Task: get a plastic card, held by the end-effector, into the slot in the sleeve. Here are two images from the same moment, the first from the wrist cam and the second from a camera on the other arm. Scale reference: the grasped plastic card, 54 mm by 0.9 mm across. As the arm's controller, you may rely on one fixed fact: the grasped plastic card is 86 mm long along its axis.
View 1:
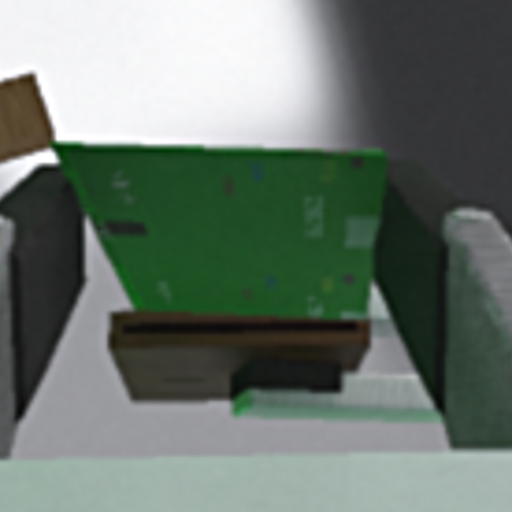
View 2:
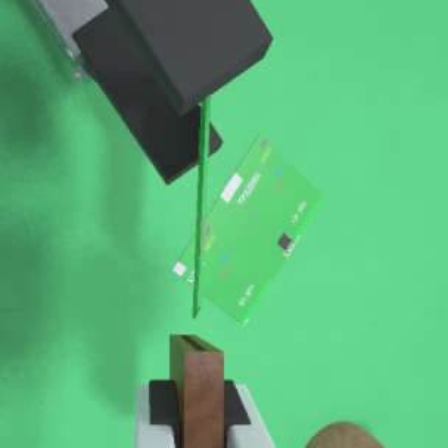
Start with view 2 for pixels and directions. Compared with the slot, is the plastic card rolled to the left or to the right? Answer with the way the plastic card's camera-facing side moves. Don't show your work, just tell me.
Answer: left

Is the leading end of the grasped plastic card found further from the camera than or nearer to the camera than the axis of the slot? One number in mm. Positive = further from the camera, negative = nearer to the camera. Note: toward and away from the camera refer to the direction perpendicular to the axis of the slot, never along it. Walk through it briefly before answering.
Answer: View 2: tip at (196, 314), slot at (190, 341)
View 1: tip at (249, 313), slot at (240, 327)
Let g be the gap along the axis, d the offset away from view 2's camera, and s the offset to the right in view 2
s ≈ 1.5 mm
In view 2 it looks 7.6 mm out along the axis: 1.0 g + 0.08 d = 7.6
In view 1 it looks 2.1 mm across the axis (right is positive): -1.0 d + 0.05 s = 2.1
Solving: g = 7.8 mm, d = -2.0 mm
Answer: -2.0

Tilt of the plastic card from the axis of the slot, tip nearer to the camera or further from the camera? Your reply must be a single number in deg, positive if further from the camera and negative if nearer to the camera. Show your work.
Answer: If it were straight, the plastic card would be seen about 89° from end-on
It's seen about 94° from end-on
Its tail end leans 94 - 89 = 5° further from the camera, so its tip points nearer to the camera
Answer: -5

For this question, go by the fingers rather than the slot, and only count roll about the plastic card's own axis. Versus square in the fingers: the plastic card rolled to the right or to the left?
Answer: left

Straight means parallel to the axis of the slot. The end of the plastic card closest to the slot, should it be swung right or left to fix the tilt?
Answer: It should be swung right.

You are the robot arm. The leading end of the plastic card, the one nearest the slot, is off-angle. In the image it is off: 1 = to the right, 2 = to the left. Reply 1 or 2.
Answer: 2
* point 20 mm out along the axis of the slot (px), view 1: (241, 304)
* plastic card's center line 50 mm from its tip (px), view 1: (233, 232)
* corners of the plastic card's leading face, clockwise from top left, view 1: (140, 306), (361, 316), (361, 320), (140, 310)
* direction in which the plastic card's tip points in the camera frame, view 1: [0.05, 0.48, 0.88]
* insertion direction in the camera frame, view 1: [-0.03, 0.44, 0.90]
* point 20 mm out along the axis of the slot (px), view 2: (191, 272)
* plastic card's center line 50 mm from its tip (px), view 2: (203, 140)
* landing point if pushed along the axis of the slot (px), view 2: (195, 341)
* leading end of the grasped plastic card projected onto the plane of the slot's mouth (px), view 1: (249, 322)
